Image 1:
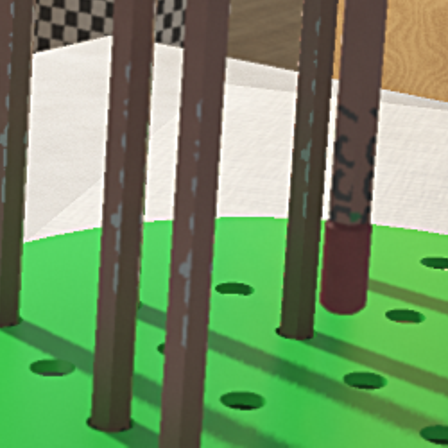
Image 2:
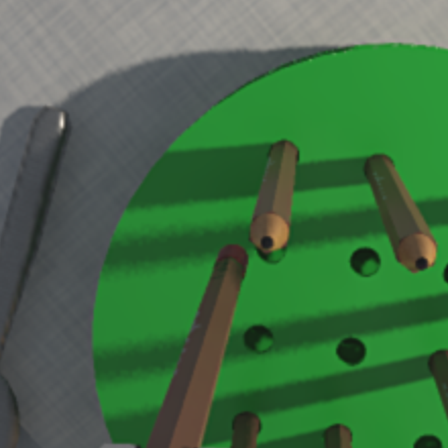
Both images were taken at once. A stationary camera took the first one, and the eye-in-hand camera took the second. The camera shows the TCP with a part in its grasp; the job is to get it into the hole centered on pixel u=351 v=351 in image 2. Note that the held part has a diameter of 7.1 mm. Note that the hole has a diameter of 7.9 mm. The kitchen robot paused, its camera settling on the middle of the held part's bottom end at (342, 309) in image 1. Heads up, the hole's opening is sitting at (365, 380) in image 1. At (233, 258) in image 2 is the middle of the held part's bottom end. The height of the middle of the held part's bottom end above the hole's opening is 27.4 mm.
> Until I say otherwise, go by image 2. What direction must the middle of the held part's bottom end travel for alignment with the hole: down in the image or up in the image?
Down
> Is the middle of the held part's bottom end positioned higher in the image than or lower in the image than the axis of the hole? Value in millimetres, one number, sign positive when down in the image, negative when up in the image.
-31
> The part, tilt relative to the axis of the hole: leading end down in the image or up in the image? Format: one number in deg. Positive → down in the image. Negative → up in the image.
0
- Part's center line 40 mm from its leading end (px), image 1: (362, 46)
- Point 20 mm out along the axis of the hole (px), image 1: (374, 269)
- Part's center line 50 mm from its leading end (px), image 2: (214, 317)
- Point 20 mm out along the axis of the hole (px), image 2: (354, 376)
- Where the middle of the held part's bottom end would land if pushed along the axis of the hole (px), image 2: (240, 234)
